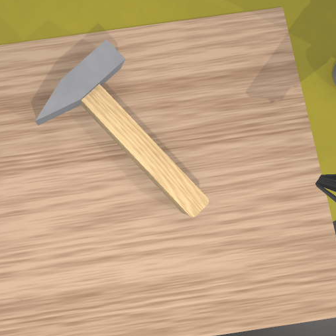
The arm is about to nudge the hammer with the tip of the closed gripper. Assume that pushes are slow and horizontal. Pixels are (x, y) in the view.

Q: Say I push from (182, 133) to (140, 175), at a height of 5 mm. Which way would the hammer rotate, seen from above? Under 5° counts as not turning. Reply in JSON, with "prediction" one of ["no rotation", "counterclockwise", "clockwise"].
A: {"prediction": "clockwise"}
